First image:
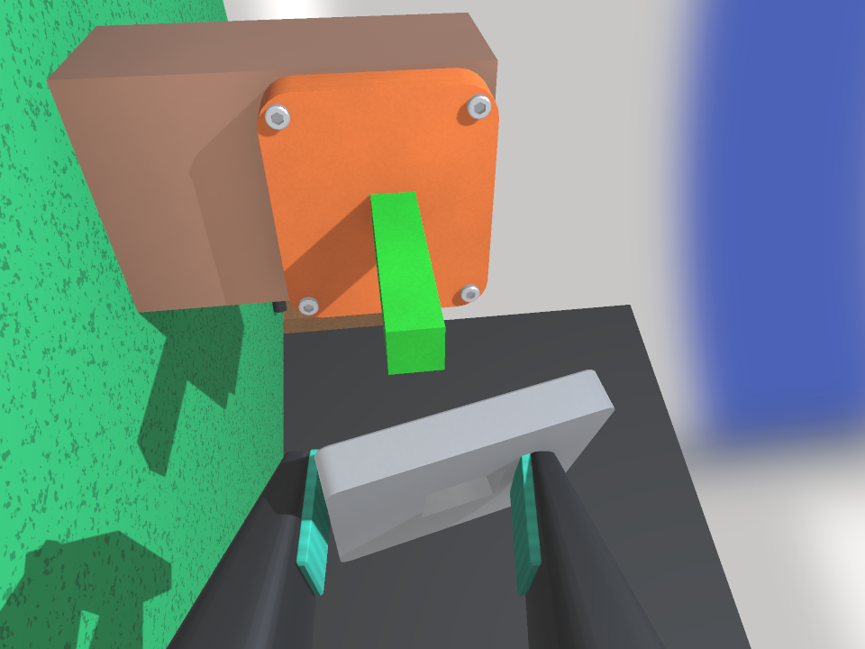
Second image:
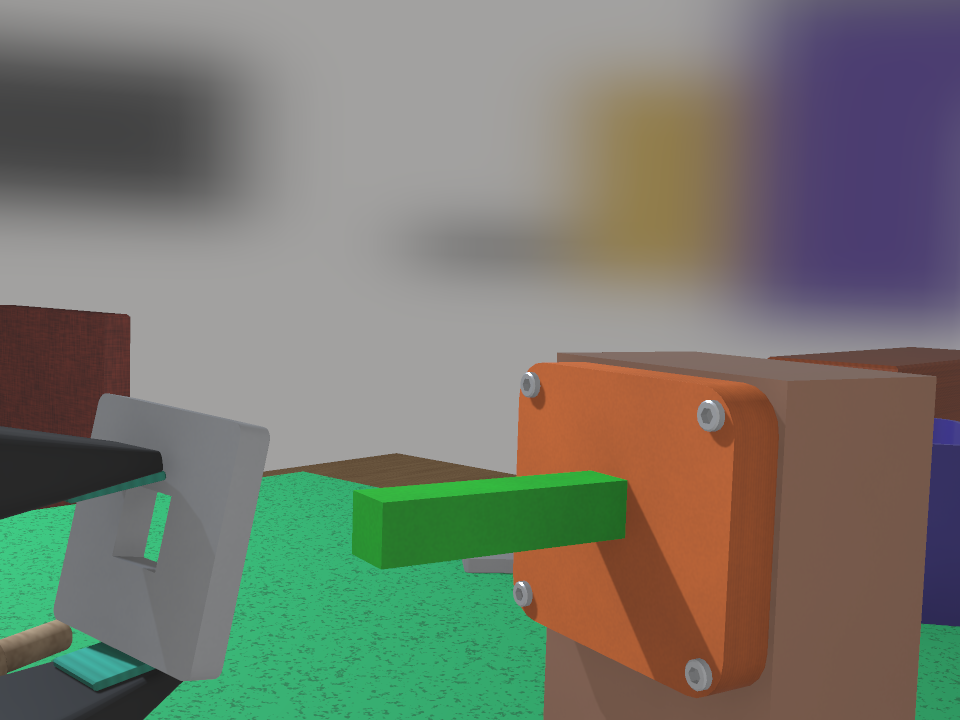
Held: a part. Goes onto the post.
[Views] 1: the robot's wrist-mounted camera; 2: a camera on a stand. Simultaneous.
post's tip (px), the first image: (416, 351)
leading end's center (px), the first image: (448, 457)
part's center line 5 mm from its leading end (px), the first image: (459, 486)
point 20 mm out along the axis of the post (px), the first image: (428, 425)
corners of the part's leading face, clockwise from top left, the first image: (312, 449), (598, 365), (536, 462), (332, 529)
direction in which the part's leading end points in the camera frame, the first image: [-0.33, -0.82, 0.47]
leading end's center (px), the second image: (172, 528)
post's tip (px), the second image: (366, 529)
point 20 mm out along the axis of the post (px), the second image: (262, 539)
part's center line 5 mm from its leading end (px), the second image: (147, 527)
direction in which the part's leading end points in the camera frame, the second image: [0.61, 0.17, 0.77]
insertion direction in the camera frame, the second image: [0.85, -0.01, 0.53]
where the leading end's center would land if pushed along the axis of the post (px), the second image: (349, 511)
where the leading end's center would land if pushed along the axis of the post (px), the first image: (423, 323)
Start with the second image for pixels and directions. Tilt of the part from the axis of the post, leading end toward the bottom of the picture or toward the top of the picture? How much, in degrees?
7° down
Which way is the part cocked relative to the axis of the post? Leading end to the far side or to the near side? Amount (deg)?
21° to the far side
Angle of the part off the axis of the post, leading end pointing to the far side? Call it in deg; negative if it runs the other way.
21
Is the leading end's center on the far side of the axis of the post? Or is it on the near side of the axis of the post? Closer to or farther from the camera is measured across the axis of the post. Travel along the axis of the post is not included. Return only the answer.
far side
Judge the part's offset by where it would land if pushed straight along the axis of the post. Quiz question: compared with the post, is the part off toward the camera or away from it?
Away from it
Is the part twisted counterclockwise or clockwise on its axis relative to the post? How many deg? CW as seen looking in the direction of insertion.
0°
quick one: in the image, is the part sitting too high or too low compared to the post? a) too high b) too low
a
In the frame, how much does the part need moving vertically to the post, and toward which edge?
3.5 mm, toward the bottom edge
